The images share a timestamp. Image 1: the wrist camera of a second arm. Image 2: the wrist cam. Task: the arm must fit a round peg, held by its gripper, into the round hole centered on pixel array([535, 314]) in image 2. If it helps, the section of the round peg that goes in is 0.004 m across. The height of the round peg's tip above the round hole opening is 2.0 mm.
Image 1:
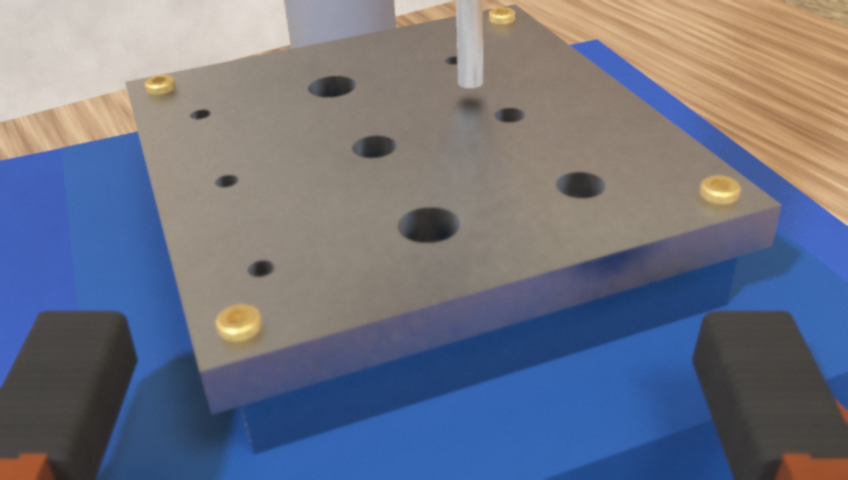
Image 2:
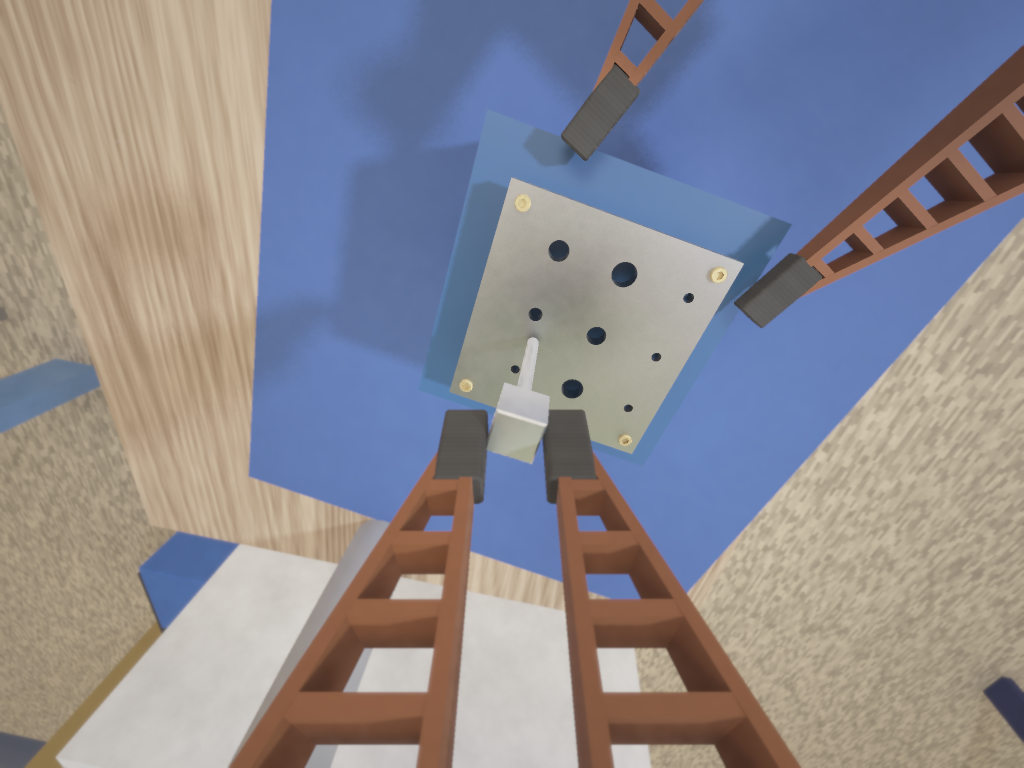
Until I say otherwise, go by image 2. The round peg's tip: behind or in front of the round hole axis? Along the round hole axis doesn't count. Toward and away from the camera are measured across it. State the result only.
Behind
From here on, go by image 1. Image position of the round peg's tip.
[470, 82]
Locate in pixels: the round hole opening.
[509, 115]
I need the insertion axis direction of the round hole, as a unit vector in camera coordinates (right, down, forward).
[0.05, 0.80, 0.60]
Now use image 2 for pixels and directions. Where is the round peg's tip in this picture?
[532, 342]
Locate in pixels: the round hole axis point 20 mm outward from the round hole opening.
[531, 335]
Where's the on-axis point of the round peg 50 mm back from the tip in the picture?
[518, 420]
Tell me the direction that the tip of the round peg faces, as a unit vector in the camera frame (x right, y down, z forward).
[0.11, -0.46, 0.88]
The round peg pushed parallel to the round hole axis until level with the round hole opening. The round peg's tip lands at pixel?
[533, 340]
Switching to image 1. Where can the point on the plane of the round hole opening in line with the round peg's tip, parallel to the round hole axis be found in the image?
[470, 93]
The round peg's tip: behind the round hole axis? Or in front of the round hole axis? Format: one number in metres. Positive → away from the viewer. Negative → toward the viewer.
0.0074
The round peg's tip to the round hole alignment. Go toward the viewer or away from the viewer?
Toward
